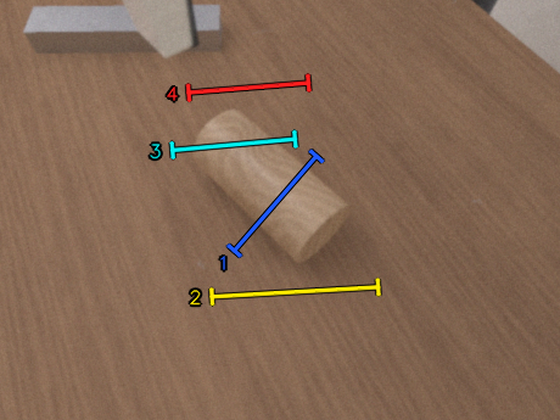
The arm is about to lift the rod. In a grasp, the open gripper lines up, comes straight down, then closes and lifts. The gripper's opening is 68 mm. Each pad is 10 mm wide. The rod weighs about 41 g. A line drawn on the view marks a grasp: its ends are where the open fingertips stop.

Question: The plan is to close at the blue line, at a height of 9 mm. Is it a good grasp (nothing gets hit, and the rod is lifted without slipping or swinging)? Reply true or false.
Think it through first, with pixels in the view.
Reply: Open fingertips: (234, 250) and (316, 156)
Way in: clear.
The fingers overlap it by 25 mm from their tips.
Width at the pads: 36 mm
Once gripped, the pads press on it about 10° from head-on.
Weight: about 41 g
Center of mass: (268, 183), 7 mm horizontally from the middle of where it's gripped
The pads can hold that.
Answer: true
